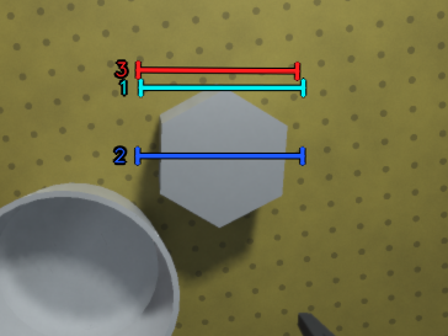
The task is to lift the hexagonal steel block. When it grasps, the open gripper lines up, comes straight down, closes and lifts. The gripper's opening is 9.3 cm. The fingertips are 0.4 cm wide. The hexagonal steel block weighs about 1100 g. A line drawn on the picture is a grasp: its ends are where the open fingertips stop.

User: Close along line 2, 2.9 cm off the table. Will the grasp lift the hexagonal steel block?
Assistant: Yes
